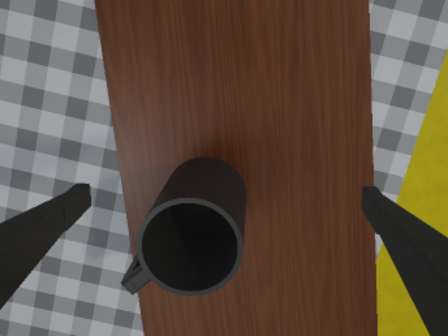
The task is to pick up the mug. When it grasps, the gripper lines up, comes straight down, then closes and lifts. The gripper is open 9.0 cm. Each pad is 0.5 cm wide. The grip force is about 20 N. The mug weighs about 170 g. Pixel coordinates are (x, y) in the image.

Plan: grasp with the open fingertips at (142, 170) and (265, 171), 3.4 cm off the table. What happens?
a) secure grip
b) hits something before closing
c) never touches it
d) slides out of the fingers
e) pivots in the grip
d
